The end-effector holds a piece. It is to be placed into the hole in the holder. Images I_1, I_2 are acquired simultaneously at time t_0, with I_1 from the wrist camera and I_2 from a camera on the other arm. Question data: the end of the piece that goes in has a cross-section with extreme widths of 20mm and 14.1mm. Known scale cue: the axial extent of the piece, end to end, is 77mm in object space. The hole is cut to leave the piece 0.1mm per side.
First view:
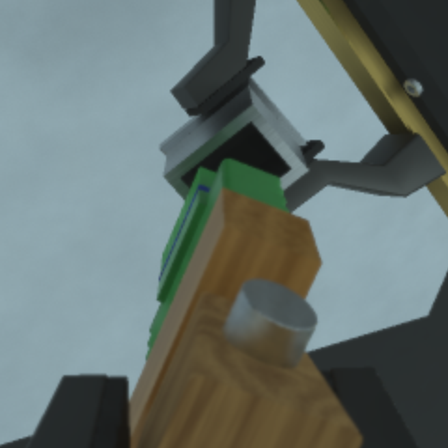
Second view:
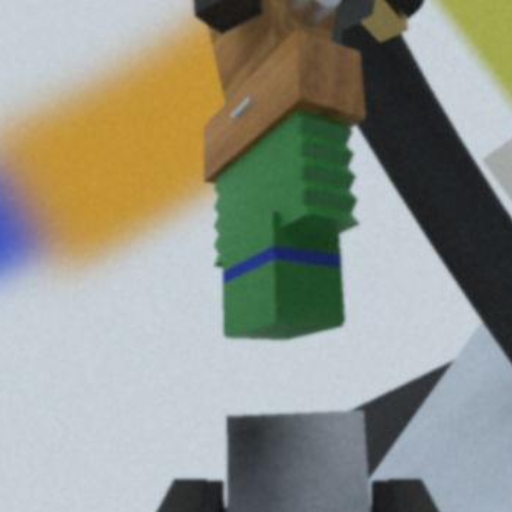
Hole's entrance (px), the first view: (236, 173)
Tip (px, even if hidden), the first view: (213, 221)
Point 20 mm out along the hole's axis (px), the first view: (239, 209)
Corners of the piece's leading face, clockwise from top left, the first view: (200, 167), (262, 191), (226, 272), (165, 250)
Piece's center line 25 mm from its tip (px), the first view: (214, 281)
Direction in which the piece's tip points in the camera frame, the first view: [-0.03, -0.20, 0.98]
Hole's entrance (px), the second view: (290, 413)
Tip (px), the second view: (281, 332)
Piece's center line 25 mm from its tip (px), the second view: (277, 204)
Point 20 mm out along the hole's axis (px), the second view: (285, 293)
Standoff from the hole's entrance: 14.1 mm
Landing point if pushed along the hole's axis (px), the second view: (284, 413)
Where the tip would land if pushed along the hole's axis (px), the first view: (213, 194)

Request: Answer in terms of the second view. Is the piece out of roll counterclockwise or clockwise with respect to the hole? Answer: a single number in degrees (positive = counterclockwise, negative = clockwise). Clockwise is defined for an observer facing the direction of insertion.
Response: 27.9

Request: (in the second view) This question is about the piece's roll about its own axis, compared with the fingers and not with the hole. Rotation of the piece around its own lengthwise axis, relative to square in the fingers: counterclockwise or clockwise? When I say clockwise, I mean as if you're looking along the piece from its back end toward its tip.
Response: Clockwise

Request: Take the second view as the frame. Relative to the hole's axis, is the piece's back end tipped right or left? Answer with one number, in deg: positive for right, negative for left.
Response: 0.0

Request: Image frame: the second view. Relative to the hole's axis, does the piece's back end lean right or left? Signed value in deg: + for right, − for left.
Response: 0.0

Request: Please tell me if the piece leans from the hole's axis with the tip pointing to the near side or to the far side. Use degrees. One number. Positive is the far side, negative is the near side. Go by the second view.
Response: 0.0

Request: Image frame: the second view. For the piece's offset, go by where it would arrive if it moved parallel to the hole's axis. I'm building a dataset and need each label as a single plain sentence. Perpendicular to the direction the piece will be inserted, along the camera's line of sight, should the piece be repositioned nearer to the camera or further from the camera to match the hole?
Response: It should be repositioned nearer to the camera.

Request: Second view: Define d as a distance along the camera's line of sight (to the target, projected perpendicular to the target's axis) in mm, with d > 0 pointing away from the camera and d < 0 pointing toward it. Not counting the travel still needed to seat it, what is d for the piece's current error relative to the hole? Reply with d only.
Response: 6.9
